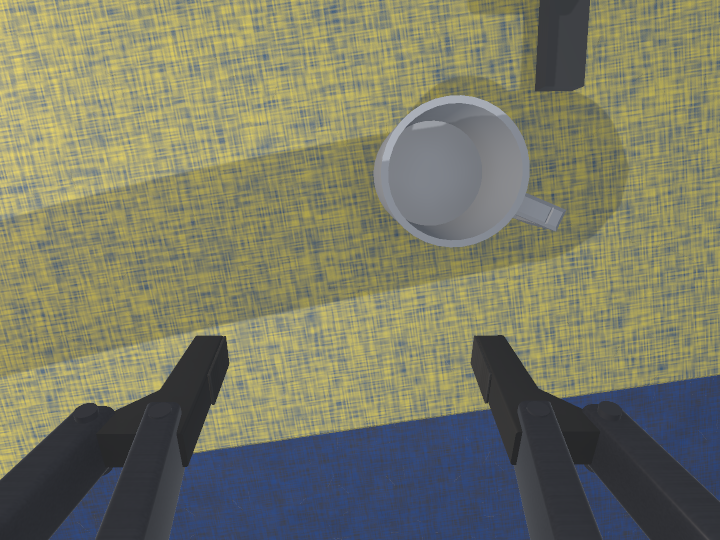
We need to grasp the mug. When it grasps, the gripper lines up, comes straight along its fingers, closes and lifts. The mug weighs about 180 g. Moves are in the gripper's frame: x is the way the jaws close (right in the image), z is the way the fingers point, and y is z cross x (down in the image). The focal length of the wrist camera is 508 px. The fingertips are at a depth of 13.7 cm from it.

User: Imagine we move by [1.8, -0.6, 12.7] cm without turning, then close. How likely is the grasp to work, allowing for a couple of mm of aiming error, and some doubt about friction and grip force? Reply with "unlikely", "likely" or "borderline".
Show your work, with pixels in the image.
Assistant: Open fingertips: [320, 191] and [455, 192]
Their height above the table: 7.5 cm
Way in: clear.
The fingers overlap it by 0.6 cm from their tips.
Width at the pads: 0.6 cm
Once gripped, the pads press on it head-on.
Weight: about 180 g
Center of mass: [449, 178]
The pads can hold that.
Answer: likely
